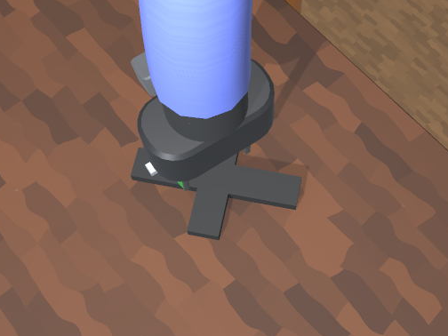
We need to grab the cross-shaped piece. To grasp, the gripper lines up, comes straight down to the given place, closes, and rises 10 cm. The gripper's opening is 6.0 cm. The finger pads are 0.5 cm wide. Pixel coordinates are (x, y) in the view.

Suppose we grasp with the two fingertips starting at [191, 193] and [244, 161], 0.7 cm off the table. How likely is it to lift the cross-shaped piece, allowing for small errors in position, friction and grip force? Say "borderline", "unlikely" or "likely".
likely
